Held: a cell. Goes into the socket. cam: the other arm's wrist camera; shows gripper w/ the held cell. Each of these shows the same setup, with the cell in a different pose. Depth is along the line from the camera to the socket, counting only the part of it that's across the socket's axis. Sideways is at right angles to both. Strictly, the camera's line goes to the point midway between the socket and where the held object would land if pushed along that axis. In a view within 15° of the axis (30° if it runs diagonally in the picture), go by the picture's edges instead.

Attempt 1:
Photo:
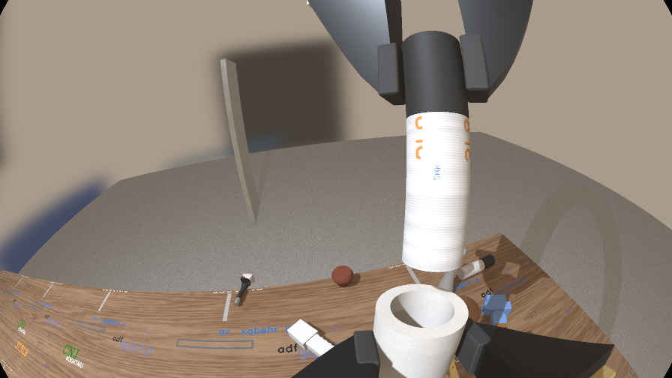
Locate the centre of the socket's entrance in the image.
(422, 307)

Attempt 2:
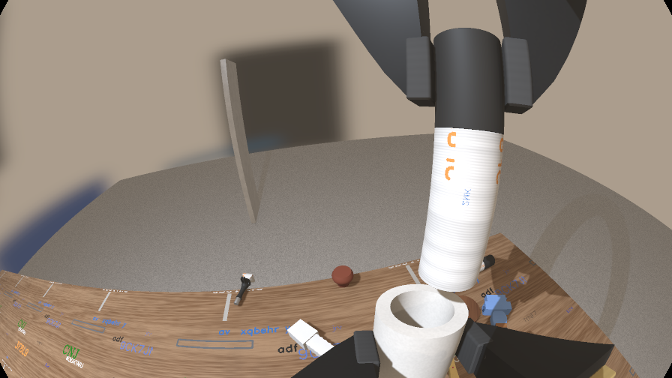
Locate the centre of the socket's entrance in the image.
(422, 307)

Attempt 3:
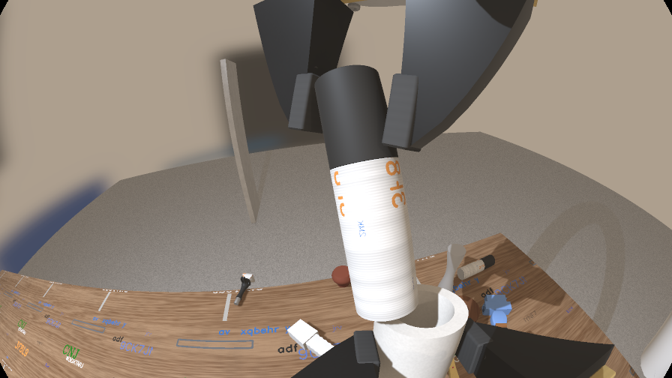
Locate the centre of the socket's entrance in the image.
(422, 307)

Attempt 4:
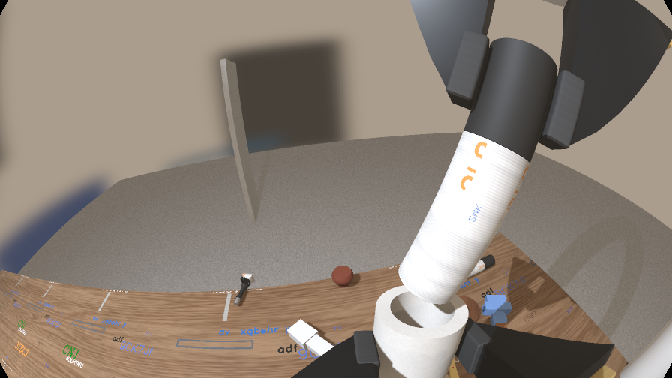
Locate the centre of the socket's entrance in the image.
(422, 307)
